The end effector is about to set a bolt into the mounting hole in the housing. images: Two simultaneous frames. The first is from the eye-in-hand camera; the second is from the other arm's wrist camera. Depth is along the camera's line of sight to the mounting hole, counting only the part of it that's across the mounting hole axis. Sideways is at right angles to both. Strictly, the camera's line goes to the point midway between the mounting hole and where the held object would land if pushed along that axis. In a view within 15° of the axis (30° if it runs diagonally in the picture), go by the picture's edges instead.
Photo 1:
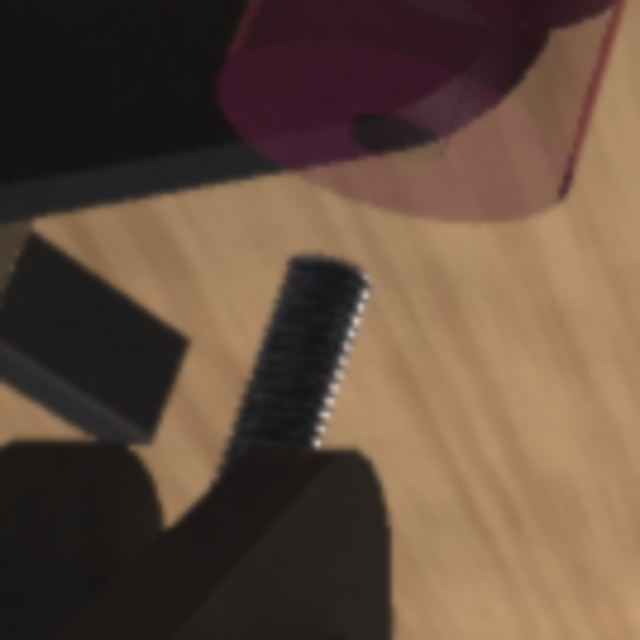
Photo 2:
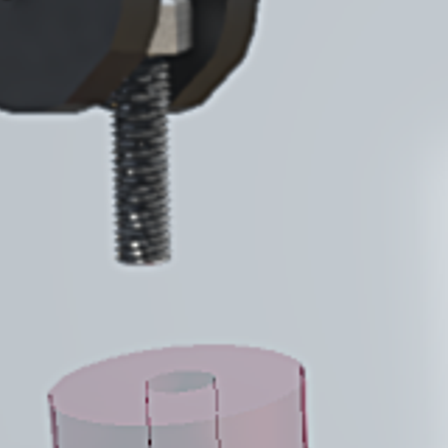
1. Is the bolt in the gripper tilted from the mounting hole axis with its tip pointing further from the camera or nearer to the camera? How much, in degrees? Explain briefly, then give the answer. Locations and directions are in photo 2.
Tip at x=143, y=259
10 mm back along its center line: x=140, y=122
If it were straight, that would be at x=134, y=121
The difference has a component of 0.7 px nearer to the camera
At about 1.97 px/mm, that's 0.7 / 1.97 = 0.4 mm
Its rear end leans asin(0.4 / 10) = 2° that way, so its tip points further from the camera
Answer: 2° further
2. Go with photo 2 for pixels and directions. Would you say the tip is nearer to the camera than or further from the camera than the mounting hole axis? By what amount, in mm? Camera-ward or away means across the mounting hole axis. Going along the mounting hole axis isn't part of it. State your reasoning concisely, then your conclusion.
Photo 2: tip at x=143, y=259, mounting hole at x=180, y=381
Photo 1: tip at x=332, y=270, mounting hole at x=395, y=138
Let g be the gap along the axis, d the offset away from photo 2's camera, and s the offset to the right in photo 2
s ≈ -2.0 mm
In photo 2 it looks 8.9 mm out along the axis: 0.95 g + 0.32 d = 8.9
In photo 1 it looks 6.5 mm out along the axis: 0.91 g - 0.38 d + 0.19 s = 6.5
Solving: g = 8.6 mm, d = 2.4 mm
Answer: 2.4 mm further
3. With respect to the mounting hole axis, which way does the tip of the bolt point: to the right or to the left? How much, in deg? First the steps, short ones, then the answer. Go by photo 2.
Tip at x=143, y=259
10 mm back along its center line: x=140, y=122
If it were straight, that would be at x=134, y=121
The difference has a component of 5.8 px to the right
At about 15.29 px/mm, that's 5.8 / 15.29 = 0.4 mm
Its rear end leans asin(0.4 / 10) = 2° that way, so its tip points to the left
Answer: 2° left
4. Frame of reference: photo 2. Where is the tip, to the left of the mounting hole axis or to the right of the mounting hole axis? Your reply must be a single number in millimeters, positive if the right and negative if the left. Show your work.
Tip at x=143, y=259, mounting hole at x=180, y=381
Gap along the axis ≈ 8.6 mm
Pushed straight in, it lands at x=151, y=373
Its miss has a component of 29.1 px to the left
Scale that way ≈ 14.73 px/mm
Offset = 29.1 / 14.73 = 2.0 mm
Answer: -2.0
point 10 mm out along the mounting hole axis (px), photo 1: x=329, y=325
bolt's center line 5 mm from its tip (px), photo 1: x=296, y=374
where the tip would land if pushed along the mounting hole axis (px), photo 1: x=390, y=107
